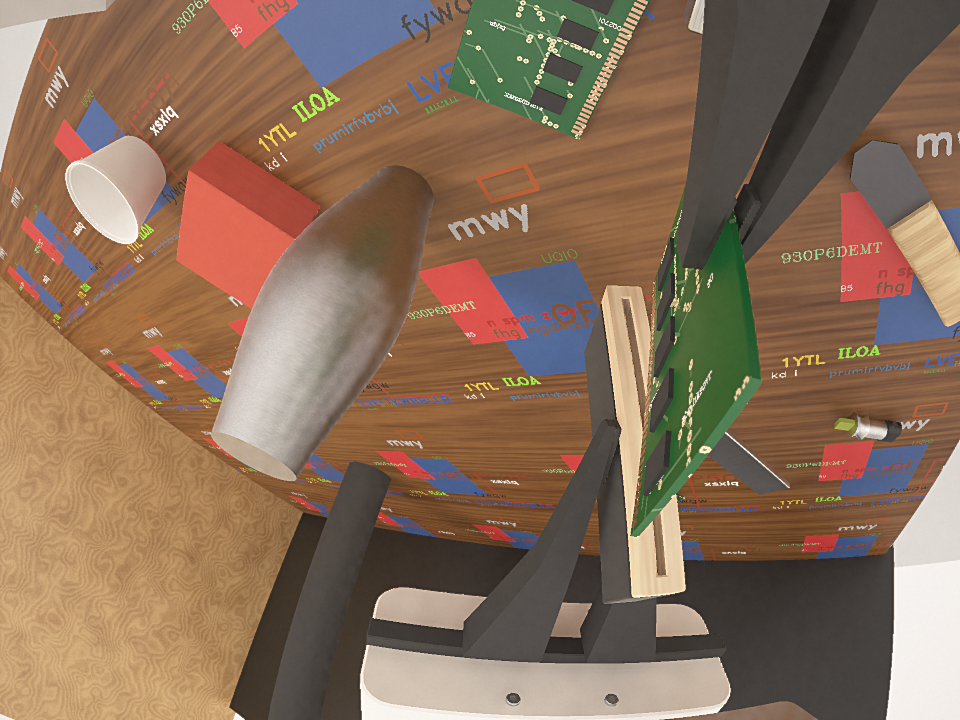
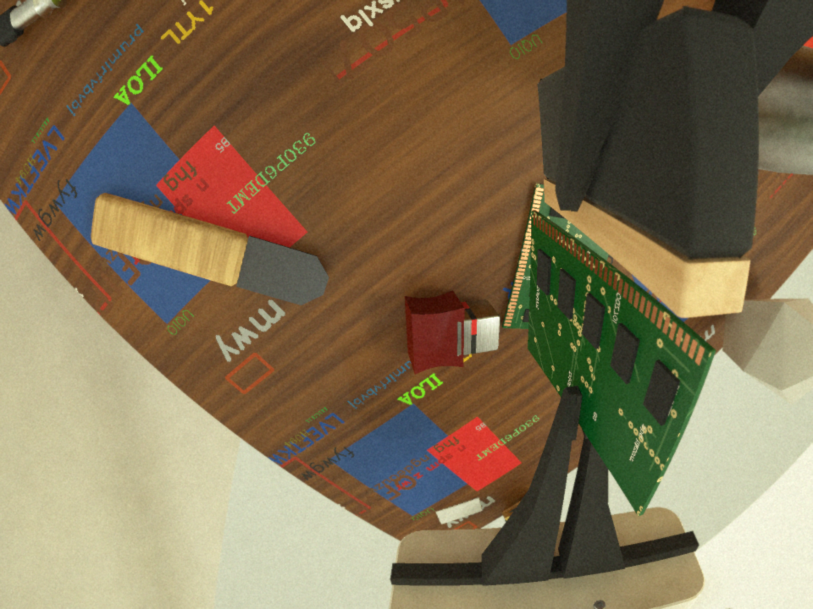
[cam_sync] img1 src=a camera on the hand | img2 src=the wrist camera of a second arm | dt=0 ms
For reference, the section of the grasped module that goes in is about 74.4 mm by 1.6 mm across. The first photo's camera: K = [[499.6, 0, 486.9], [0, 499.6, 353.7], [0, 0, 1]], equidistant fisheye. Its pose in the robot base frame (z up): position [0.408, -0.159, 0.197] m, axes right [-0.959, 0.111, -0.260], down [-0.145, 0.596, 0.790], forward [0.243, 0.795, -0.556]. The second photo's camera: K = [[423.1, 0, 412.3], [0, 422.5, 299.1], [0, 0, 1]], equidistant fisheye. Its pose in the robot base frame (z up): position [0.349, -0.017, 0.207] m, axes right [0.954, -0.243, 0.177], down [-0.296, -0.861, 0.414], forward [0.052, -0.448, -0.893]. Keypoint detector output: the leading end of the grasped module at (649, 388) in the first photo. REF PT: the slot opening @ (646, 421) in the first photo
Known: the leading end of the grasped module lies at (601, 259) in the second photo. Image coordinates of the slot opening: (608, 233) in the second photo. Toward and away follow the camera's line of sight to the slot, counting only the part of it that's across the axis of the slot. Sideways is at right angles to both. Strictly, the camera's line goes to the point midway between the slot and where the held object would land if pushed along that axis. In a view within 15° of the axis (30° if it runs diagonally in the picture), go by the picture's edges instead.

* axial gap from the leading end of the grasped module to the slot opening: 7.4 mm

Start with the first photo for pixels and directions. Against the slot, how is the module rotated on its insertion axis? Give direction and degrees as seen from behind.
Clockwise 15°

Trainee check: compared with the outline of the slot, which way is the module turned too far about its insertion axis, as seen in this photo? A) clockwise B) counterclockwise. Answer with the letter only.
A
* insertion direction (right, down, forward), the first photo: [-0.02, 0.51, 0.86]

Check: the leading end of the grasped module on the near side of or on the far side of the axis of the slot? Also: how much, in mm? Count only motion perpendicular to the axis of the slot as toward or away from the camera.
3.7 mm to the far side

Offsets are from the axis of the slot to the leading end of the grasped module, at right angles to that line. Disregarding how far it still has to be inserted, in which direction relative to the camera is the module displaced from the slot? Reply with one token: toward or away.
away
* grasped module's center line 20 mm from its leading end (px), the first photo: (675, 331)
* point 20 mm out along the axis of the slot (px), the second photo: (603, 318)
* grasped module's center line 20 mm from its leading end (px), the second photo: (593, 330)
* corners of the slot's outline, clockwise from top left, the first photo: (623, 300), (630, 301), (666, 569), (657, 570)
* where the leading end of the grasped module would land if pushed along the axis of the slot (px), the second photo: (602, 227)

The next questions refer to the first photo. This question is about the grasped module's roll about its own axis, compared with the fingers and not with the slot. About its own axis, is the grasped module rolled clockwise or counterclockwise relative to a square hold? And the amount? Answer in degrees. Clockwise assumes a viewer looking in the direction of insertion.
15 deg clockwise
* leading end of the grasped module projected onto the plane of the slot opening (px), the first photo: (641, 401)
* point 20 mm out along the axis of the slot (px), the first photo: (673, 383)

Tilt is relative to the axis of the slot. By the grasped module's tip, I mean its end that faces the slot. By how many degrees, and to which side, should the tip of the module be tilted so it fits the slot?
5° to the left

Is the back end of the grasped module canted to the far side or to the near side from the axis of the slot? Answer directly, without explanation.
far side
